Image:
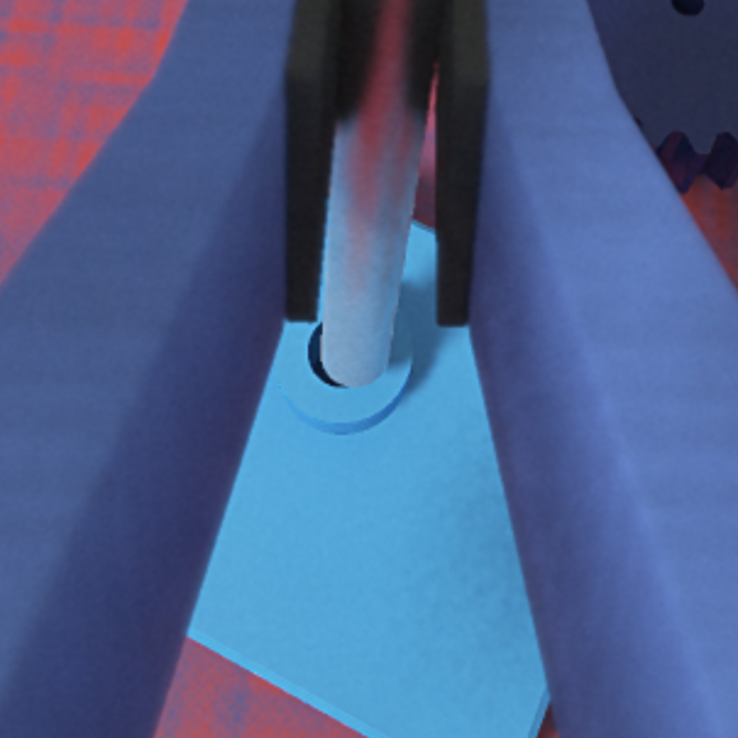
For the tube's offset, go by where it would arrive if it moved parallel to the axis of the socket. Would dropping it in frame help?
No

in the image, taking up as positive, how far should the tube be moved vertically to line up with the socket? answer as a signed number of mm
+2 mm

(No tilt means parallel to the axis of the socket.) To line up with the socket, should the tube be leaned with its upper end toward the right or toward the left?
Its upper end should be leaned toward the left.

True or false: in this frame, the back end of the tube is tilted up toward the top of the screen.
True

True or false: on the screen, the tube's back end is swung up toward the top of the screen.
True

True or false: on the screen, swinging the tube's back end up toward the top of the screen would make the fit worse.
True

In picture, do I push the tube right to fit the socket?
No

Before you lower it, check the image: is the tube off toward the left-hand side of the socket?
No

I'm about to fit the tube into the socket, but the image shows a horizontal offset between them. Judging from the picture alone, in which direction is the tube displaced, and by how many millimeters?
Right, 2 mm.
